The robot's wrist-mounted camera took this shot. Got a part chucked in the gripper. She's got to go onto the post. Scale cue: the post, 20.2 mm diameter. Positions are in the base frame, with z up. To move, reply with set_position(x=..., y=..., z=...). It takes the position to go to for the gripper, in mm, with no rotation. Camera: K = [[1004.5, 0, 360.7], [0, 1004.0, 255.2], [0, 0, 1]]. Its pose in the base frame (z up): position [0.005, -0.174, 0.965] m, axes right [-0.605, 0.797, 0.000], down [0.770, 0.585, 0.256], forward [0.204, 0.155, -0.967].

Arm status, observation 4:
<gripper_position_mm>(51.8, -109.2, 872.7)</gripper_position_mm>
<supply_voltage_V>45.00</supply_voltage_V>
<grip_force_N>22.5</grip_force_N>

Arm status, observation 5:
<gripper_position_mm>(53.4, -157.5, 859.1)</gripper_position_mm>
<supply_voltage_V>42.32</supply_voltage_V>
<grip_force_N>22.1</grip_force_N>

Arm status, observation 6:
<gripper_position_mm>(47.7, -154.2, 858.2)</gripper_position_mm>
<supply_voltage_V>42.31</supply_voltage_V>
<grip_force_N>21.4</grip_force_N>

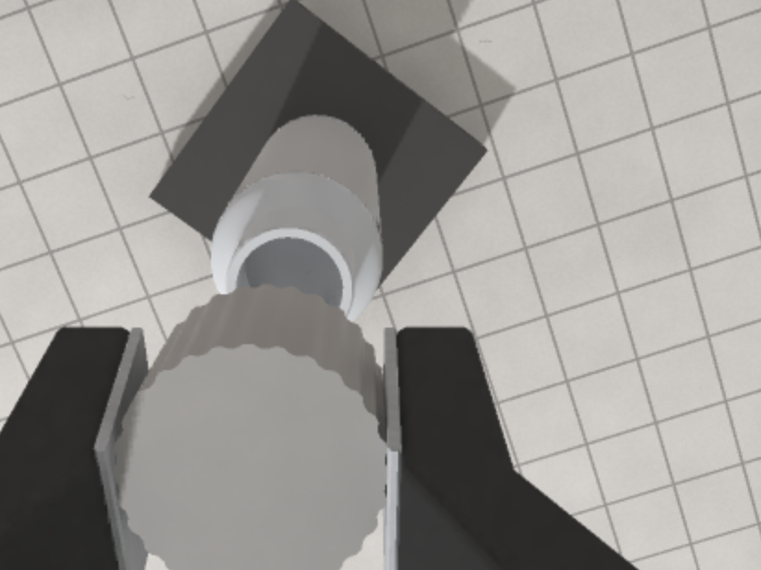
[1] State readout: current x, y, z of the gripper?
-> (47.7, -154.2, 858.2)
